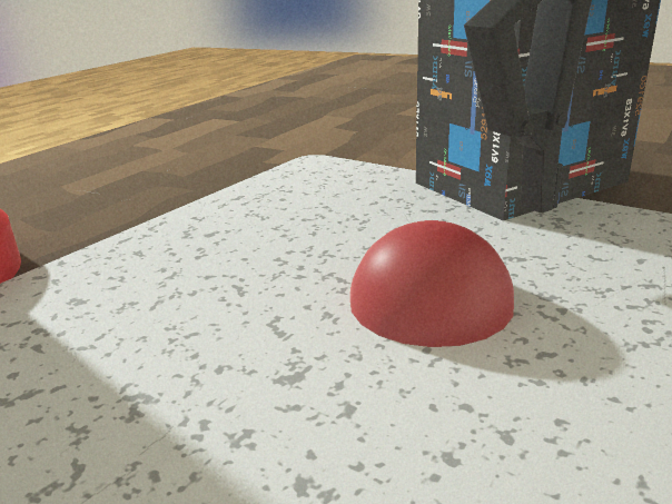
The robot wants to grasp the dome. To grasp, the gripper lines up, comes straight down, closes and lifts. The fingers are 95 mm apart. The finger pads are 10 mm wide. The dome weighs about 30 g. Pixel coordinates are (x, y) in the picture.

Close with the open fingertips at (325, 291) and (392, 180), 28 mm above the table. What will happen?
The fingers miss it, and close on air.
